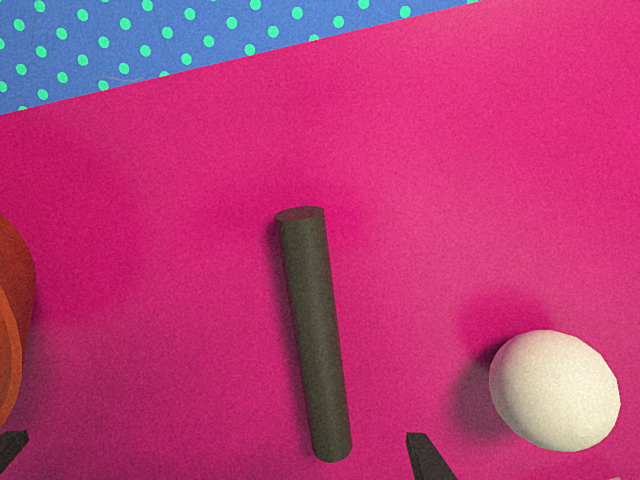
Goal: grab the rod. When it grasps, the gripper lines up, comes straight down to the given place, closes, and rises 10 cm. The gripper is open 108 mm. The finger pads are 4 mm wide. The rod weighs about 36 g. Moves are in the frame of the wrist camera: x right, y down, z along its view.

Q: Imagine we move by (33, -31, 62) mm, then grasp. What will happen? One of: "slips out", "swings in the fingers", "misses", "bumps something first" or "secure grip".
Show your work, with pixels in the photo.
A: Open fingertips: (205, 296) and (450, 297)
Their height above the table: 9 mm
Way in: clear.
The fingers overlap it by 11 mm from their tips.
Width at the pads: 20 mm
Once gripped, the pads press on it head-on.
Weight: about 36 g
Center of mass: (317, 341), 23 mm horizontally from the middle of where it's gripped
The pads can hold that.
Answer: secure grip

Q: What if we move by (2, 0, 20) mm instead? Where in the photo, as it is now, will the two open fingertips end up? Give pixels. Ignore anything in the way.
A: (78, 406) and (400, 407)

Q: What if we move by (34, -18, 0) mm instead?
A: (148, 371) and (526, 373)
